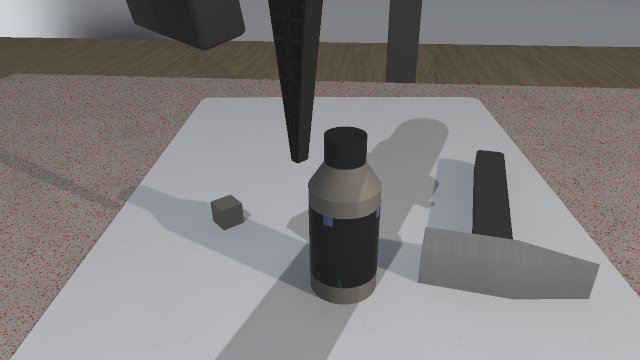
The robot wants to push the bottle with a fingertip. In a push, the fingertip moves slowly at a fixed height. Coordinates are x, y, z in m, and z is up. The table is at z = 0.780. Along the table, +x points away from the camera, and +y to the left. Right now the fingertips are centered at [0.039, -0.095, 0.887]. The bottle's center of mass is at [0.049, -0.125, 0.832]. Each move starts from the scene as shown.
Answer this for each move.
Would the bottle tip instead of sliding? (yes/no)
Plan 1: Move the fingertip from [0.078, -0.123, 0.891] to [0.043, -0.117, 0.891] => yes
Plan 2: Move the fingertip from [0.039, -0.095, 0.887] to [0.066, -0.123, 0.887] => yes
